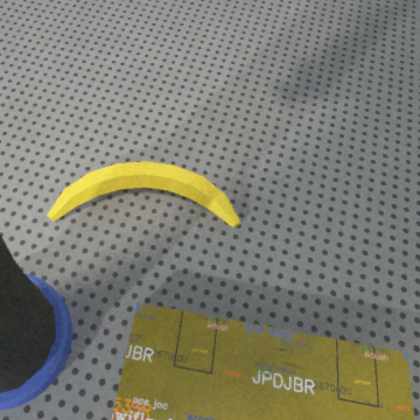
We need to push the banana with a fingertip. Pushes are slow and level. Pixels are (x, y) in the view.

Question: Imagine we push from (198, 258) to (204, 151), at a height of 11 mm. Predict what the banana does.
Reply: It slides, and turns counterclockwise by about 45° (seen from above).
